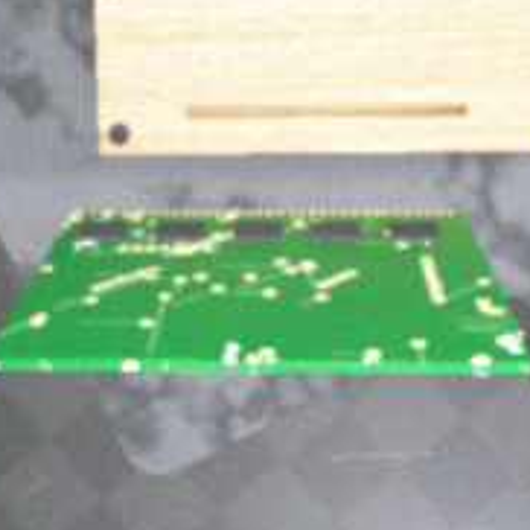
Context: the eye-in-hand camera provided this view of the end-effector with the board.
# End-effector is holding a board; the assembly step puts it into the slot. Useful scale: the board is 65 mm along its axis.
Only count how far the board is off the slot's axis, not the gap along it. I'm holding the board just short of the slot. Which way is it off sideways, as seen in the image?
Left.
